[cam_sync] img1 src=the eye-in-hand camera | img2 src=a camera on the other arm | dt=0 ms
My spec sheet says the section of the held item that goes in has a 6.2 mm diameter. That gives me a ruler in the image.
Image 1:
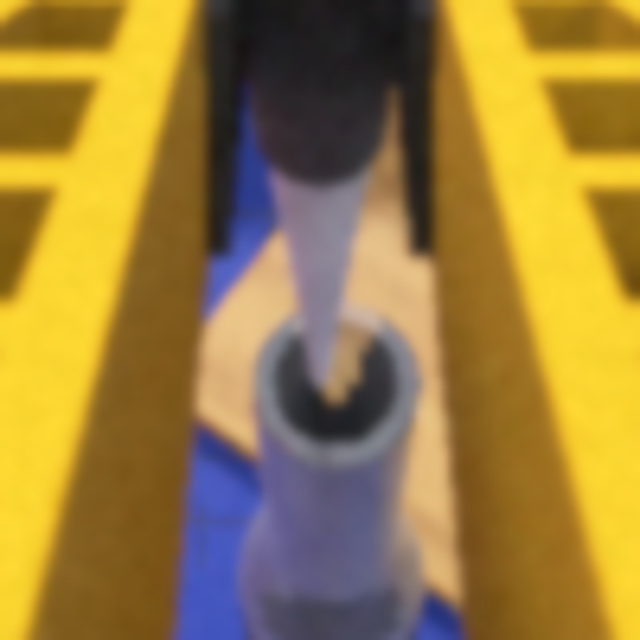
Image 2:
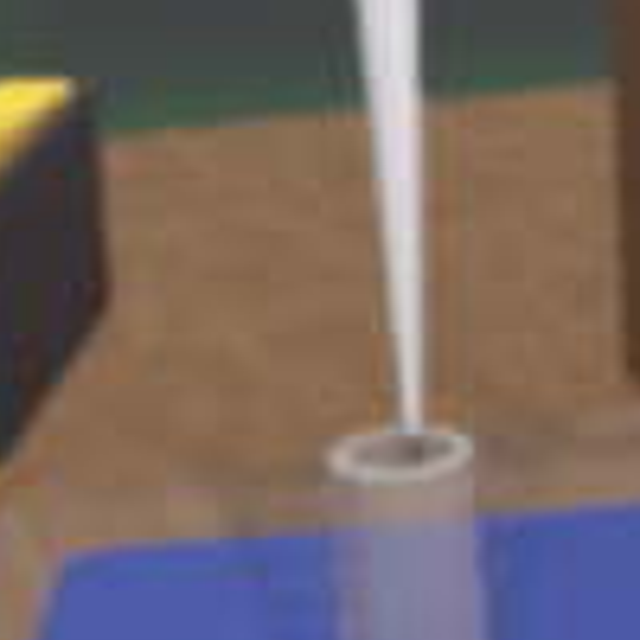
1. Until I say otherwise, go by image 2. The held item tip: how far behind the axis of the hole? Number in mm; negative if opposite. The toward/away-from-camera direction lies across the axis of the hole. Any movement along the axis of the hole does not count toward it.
0.1
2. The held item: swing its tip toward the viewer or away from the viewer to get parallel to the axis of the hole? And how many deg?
0°
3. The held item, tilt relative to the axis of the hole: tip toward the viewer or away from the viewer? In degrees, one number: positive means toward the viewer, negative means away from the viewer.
0
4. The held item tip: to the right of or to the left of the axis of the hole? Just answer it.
Right
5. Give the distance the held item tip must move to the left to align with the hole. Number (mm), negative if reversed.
1.2
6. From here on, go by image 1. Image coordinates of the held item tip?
(320, 377)
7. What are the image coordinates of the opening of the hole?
(336, 382)
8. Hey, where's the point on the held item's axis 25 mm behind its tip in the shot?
(320, 276)
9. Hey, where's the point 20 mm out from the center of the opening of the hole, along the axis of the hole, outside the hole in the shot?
(338, 304)
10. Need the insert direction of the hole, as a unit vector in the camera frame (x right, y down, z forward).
[0.00, 0.45, 0.90]
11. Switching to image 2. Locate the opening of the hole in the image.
(401, 450)
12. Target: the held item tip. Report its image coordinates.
(413, 433)
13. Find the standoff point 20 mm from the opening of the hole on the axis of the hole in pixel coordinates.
(387, 232)
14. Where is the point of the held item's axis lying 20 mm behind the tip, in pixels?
(400, 214)
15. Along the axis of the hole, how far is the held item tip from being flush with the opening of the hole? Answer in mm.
1.5 mm
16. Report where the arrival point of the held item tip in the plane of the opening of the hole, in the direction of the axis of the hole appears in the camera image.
(414, 449)
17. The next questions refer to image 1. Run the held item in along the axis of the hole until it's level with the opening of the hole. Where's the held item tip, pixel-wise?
(320, 383)
